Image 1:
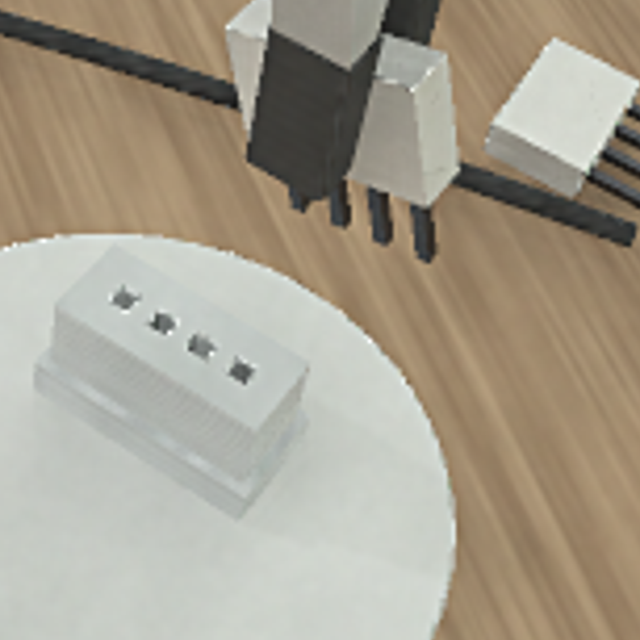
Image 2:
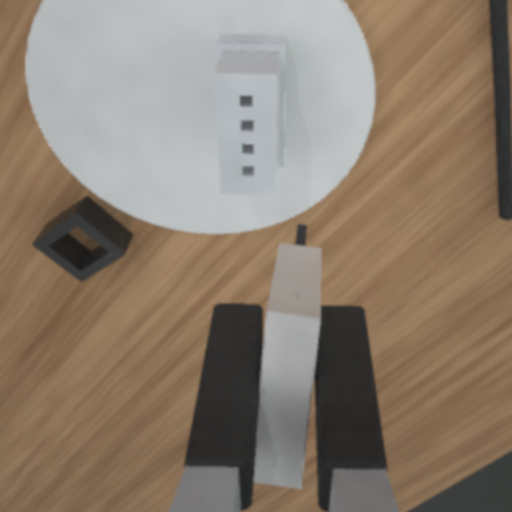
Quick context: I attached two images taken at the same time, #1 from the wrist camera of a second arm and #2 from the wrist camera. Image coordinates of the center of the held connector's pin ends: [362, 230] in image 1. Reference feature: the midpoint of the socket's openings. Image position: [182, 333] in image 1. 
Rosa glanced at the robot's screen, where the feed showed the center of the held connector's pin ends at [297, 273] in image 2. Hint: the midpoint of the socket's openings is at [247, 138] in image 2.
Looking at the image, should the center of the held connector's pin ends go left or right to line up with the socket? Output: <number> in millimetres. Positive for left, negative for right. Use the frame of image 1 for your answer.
+25
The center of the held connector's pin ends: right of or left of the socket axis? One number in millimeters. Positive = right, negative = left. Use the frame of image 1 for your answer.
+25
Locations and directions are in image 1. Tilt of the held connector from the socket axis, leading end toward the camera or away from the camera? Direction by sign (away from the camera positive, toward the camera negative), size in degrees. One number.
-3
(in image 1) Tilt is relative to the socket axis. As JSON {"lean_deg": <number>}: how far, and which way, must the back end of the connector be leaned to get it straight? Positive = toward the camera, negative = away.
{"lean_deg": 3}
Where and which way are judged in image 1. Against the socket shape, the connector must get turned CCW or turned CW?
CCW
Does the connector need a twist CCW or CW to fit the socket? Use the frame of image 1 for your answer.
It needs a 4° twist CCW.
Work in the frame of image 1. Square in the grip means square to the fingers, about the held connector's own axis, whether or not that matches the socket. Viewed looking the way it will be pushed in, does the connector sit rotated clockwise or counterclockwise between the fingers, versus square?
clockwise
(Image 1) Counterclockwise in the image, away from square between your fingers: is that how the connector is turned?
No
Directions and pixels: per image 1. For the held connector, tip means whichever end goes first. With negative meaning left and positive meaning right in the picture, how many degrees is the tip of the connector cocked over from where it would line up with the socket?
17°
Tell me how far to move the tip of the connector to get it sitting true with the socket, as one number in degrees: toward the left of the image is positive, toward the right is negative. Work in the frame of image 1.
17°
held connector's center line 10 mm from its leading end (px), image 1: [355, 184]
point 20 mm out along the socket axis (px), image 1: [195, 260]
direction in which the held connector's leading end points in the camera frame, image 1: [0.25, 0.74, 0.63]
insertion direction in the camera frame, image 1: [-0.02, 0.67, 0.75]
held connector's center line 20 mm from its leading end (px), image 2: [291, 328]
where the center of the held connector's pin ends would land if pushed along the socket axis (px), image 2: [297, 196]
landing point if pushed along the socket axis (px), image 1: [332, 338]
